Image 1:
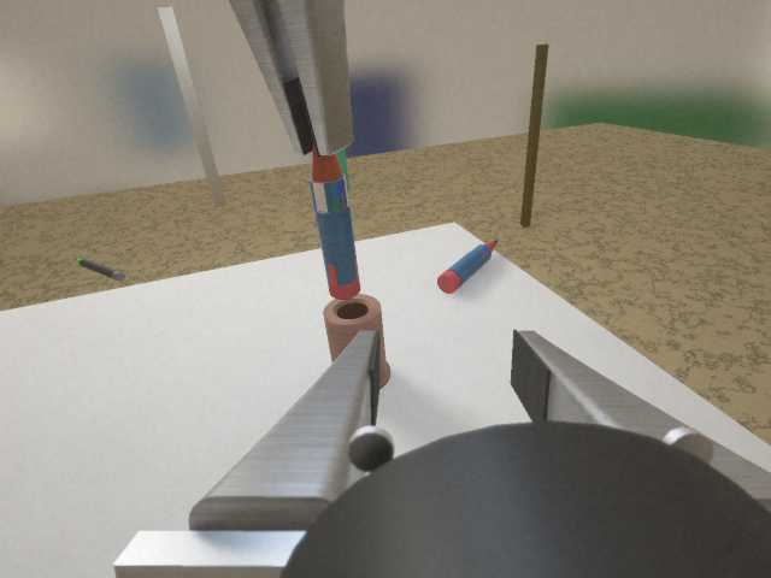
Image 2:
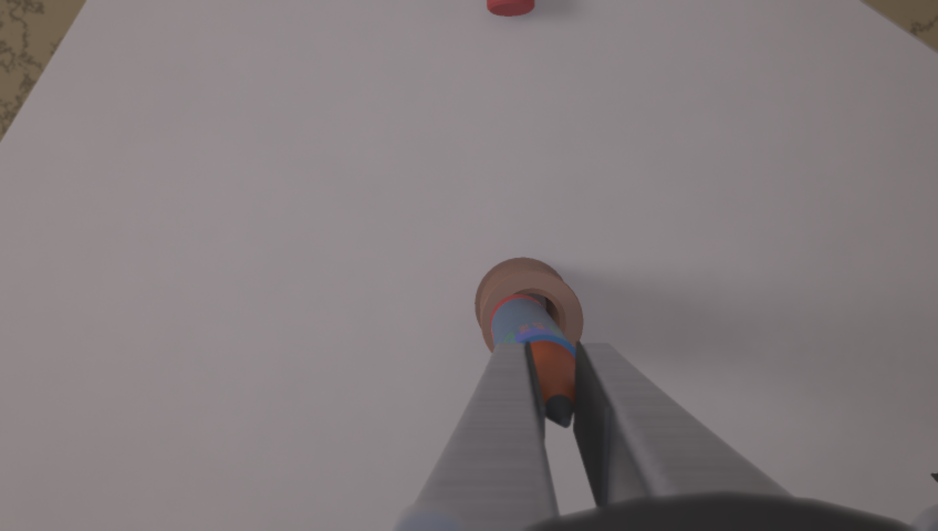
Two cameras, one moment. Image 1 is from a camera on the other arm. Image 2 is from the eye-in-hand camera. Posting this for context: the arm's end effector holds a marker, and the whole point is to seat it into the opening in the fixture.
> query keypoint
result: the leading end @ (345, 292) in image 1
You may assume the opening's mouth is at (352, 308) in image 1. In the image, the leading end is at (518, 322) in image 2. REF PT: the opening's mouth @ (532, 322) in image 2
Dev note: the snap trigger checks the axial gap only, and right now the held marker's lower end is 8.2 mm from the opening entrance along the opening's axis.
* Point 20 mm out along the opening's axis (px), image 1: (347, 275)
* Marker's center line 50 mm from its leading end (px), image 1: (331, 204)
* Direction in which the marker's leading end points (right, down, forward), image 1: [0.07, 0.85, 0.52]
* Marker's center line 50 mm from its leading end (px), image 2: (536, 360)
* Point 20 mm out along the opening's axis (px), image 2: (537, 332)
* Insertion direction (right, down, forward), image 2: [0.01, -0.06, 1.00]
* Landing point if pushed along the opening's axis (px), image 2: (516, 318)
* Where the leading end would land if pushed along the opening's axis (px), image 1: (347, 305)
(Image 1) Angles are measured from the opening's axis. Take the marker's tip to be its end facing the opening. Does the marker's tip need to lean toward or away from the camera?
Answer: It needs to lean toward the camera.
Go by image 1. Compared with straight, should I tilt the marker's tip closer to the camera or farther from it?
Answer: Closer to the camera.
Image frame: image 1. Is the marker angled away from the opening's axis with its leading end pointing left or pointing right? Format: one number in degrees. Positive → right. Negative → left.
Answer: 1
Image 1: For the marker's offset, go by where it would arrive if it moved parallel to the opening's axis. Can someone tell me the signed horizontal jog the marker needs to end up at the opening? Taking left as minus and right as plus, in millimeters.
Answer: +2 mm
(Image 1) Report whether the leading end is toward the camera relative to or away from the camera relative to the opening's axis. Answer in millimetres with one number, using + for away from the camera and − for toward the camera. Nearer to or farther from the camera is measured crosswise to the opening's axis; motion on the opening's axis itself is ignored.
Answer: 4
